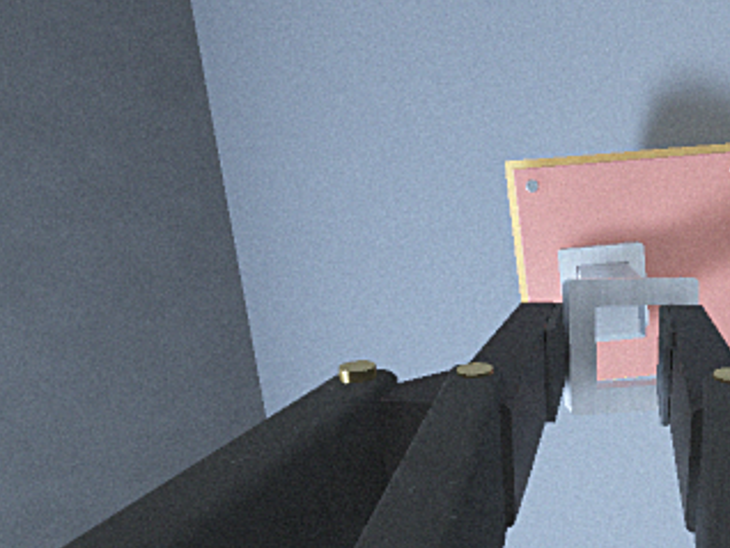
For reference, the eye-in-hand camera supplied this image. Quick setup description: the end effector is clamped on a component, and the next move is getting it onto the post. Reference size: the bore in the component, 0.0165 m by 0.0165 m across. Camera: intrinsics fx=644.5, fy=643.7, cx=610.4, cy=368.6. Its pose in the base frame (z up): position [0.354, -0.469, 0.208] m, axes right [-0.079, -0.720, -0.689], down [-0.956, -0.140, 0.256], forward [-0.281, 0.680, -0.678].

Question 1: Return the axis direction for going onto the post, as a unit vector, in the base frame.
[0.00, 0.75, -0.66]
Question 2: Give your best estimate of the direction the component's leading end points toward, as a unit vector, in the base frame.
[-0.09, 0.86, -0.50]
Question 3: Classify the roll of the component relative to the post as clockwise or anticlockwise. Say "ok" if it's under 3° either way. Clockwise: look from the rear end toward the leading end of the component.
Clockwise
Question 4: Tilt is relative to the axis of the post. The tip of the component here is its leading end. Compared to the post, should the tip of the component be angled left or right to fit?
Right.
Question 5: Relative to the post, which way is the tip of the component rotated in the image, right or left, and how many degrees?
Left, 10.2 degrees
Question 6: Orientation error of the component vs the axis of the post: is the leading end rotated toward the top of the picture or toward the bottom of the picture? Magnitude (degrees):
5.8° down
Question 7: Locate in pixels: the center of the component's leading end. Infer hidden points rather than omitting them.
(626, 342)
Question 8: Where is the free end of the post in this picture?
(616, 313)
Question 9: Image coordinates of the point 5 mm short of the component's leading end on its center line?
(633, 345)
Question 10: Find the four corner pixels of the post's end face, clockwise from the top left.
(592, 293), (636, 289), (639, 332), (596, 336)
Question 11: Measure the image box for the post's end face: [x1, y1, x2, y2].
[592, 289, 639, 336]
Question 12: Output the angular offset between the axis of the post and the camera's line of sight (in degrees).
12.3
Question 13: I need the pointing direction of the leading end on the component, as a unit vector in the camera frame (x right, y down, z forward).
[-0.26, -0.17, 0.95]
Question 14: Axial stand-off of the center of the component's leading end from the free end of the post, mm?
Unclear when looking along the axis: roughly 29 to 47 mm. A side view would settle it.
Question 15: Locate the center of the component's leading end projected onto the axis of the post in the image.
(631, 341)
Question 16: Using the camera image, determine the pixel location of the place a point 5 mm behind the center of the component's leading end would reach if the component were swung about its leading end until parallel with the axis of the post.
(629, 347)
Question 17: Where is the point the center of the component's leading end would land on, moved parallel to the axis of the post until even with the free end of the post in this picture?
(612, 313)
